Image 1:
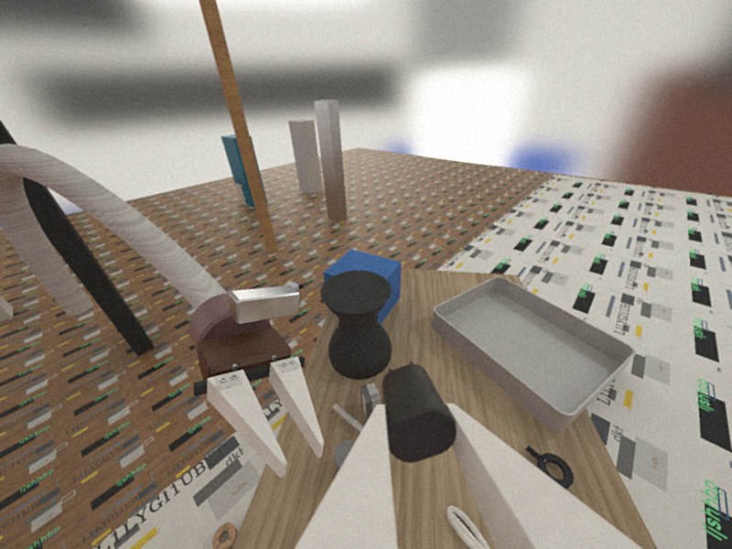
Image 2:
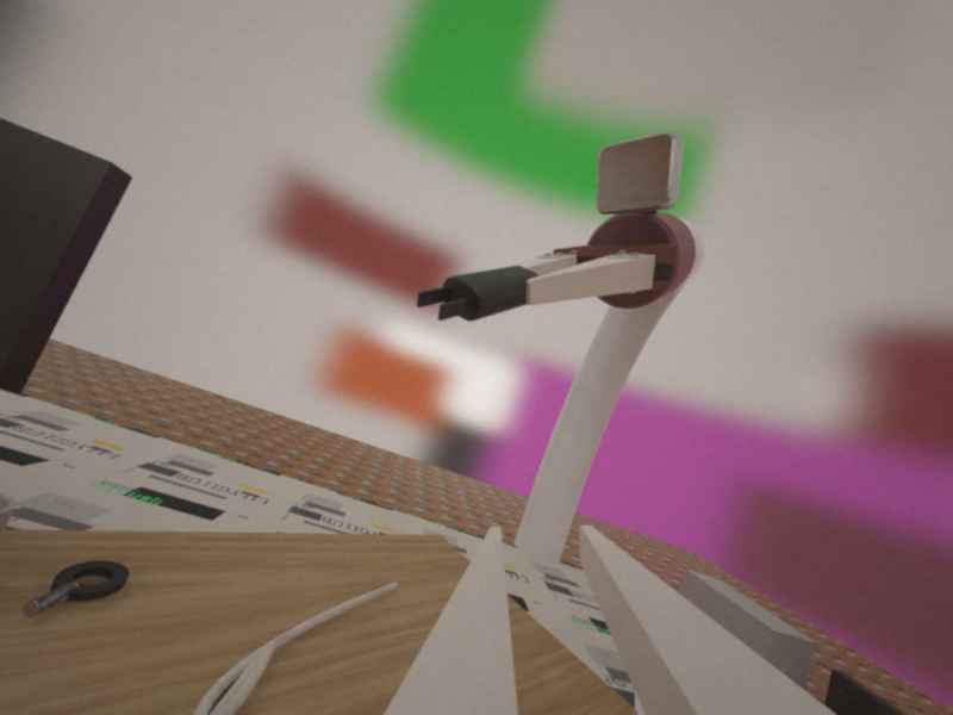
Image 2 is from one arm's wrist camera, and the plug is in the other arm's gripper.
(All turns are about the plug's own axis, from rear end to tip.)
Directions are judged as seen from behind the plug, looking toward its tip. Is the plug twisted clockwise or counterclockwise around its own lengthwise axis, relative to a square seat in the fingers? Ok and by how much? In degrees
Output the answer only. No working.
counterclockwise, 18 deg

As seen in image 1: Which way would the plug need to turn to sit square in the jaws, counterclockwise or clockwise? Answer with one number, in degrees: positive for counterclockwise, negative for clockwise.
-18

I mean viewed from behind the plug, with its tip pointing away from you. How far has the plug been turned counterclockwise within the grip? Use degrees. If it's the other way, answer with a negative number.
18

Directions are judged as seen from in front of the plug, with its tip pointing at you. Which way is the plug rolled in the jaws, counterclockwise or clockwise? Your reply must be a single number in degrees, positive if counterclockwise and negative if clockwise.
-18
